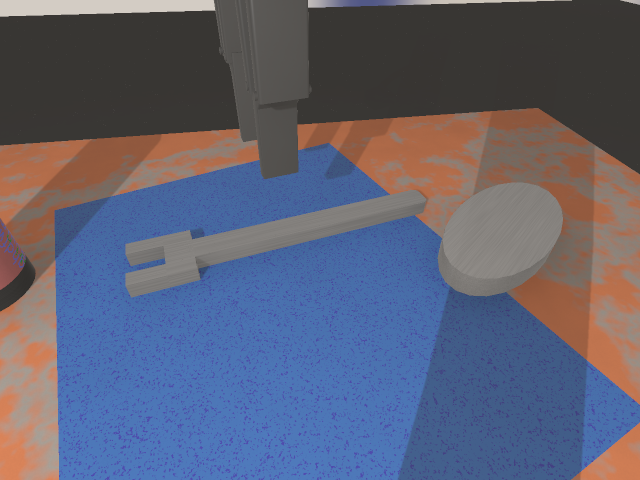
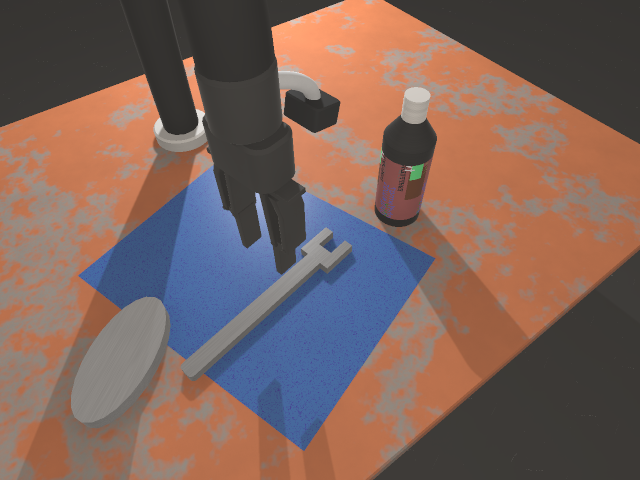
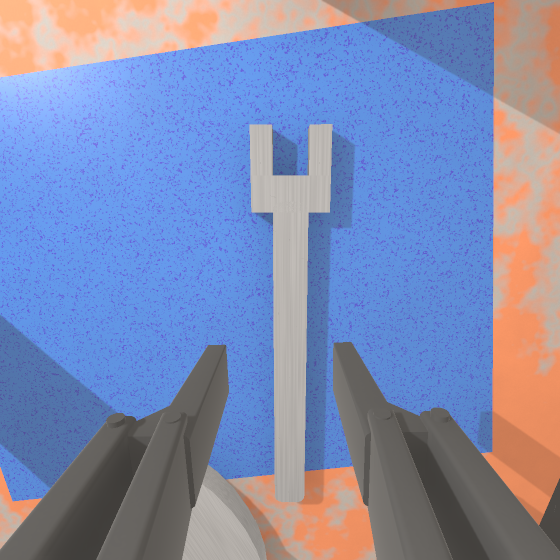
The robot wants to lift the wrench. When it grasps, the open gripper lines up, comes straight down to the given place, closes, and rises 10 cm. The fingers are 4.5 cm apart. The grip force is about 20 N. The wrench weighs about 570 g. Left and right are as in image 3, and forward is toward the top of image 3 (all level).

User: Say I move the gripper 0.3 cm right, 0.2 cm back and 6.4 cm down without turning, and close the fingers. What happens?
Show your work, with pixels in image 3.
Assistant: Open fingertips: (248, 323) and (322, 321)
Their height above the table: 1.9 cm
Way in: clear.
Between the pads: nothing. They close 0.7 cm short of it.
Answer: The fingers miss it, and close on air.

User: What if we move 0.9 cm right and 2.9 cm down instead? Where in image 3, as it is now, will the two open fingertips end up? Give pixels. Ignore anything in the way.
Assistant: (255, 342) and (343, 340)

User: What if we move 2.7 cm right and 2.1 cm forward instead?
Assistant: (291, 323) and (400, 321)

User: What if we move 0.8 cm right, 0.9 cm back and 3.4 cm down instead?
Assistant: (253, 354) and (338, 352)

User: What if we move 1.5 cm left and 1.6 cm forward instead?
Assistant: (191, 333) and (299, 330)
